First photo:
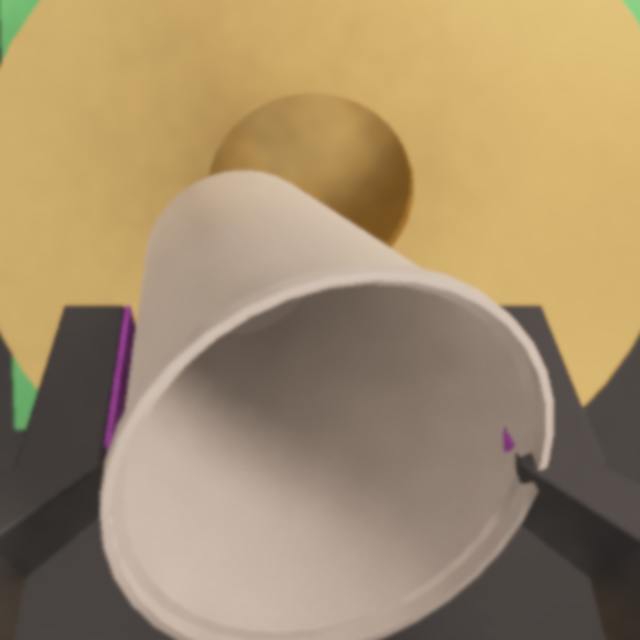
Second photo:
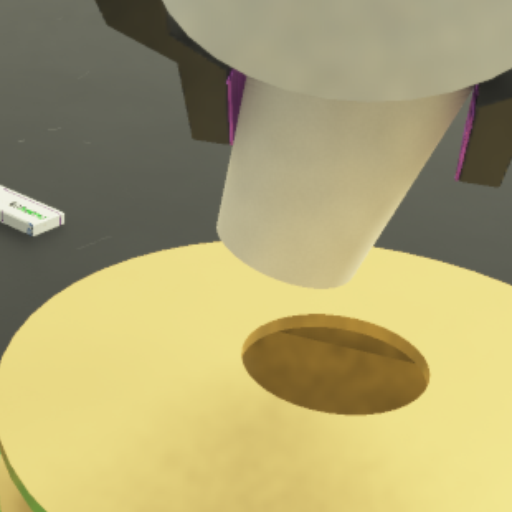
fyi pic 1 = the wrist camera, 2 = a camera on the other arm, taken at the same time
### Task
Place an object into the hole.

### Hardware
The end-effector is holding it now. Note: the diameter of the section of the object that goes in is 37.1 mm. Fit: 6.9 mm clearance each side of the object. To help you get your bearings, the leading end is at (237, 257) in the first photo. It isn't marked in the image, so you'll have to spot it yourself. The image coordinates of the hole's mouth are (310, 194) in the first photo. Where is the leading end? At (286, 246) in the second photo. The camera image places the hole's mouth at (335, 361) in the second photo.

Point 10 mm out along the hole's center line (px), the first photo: (313, 210)
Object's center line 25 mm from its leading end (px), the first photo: (266, 320)
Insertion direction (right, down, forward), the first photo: [0.00, -0.34, 0.94]
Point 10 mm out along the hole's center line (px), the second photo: (340, 329)
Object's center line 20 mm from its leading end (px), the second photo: (314, 176)
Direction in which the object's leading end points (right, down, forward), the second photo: [-0.29, 0.75, 0.60]
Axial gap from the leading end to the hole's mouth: 31.5 mm
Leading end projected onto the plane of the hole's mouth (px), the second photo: (272, 352)
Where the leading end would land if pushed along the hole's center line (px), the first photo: (241, 200)
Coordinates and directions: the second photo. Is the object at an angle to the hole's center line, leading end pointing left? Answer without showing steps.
Yes
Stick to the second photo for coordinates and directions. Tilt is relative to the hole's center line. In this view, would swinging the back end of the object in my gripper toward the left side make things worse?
No
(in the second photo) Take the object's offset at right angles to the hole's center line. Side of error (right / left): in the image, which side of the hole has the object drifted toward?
Left
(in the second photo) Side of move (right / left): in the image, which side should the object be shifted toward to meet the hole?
Right
